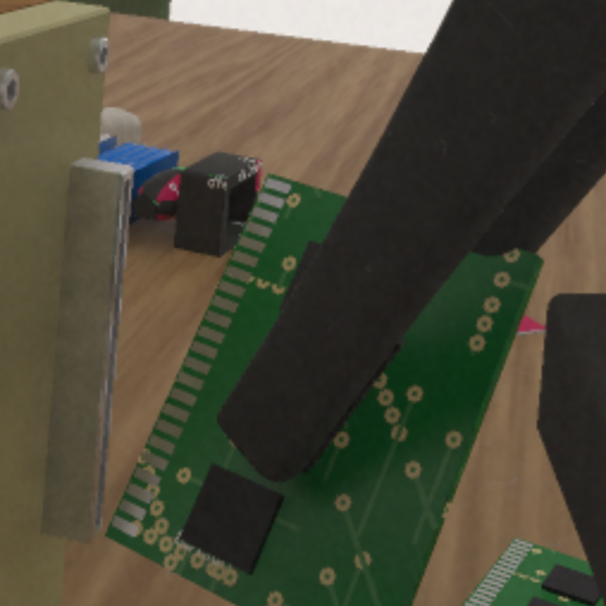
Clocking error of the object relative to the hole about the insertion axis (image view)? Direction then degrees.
CW 31.6 deg
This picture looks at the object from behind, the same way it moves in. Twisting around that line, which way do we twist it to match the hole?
Counterclockwise.
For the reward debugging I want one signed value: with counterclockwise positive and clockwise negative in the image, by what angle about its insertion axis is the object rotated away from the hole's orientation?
-31.6°
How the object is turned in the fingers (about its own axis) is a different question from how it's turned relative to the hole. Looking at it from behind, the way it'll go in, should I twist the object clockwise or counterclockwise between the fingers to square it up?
counterclockwise
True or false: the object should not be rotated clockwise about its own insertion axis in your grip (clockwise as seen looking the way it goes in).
True
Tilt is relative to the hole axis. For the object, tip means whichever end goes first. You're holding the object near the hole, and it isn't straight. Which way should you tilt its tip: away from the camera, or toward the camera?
toward
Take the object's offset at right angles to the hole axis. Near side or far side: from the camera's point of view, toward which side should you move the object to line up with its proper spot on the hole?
Far side
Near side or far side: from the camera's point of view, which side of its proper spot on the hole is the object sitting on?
Near side
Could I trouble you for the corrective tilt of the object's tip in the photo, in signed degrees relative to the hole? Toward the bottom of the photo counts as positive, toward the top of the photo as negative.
+9.2°
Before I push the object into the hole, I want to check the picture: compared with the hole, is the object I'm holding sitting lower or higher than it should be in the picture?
higher
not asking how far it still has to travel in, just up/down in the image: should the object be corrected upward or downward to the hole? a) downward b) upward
a
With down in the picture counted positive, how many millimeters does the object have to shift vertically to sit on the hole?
2.9 mm
